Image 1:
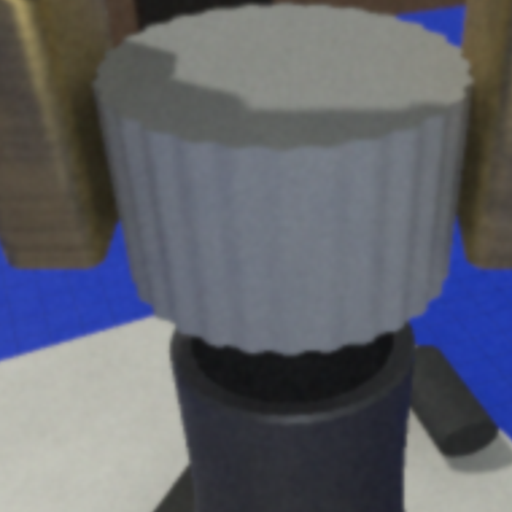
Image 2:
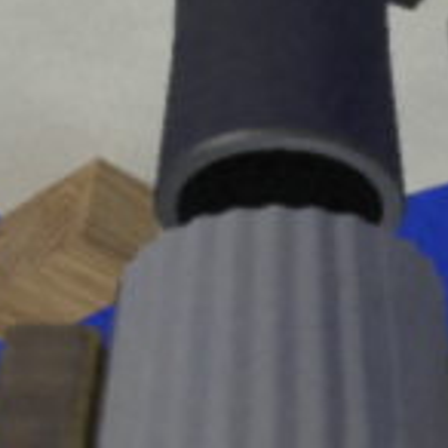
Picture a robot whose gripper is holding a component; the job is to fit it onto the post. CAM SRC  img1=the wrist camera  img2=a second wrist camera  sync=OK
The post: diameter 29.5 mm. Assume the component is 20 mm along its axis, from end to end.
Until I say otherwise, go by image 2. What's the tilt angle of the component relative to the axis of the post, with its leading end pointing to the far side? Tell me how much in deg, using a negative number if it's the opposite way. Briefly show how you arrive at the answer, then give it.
If it were straight, the component would be seen about 64° from end-on
It's seen about 63° from end-on
Its rear end leans 64 - 63 = 1° to the near side, so its leading end points to the far side
Answer: +1

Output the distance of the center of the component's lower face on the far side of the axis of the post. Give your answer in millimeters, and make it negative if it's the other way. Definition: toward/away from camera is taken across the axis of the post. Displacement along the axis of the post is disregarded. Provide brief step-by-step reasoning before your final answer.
Image 2: leading end at (280, 302), post at (279, 211)
Image 1: leading end at (290, 257), post at (292, 336)
Let g be the gap along the axis, d the offset away from image 2's camera, and s the offset to the right in image 2
s ≈ 0.1 mm
In image 2 it looks 8.5 mm out along the axis: 0.86 g + 0.51 d = 8.5
In image 1 it looks 8.5 mm out along the axis: 0.81 g - 0.59 d - 0.03 s = 8.5
Solving: g = 10.2 mm, d = -0.5 mm
Answer: -0.5
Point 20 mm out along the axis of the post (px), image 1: (285, 173)
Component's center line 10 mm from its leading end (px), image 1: (287, 168)
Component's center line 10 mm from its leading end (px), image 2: (280, 411)
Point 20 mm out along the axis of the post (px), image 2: (277, 412)
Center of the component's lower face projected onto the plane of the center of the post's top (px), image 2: (280, 208)
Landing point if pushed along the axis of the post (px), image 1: (293, 333)
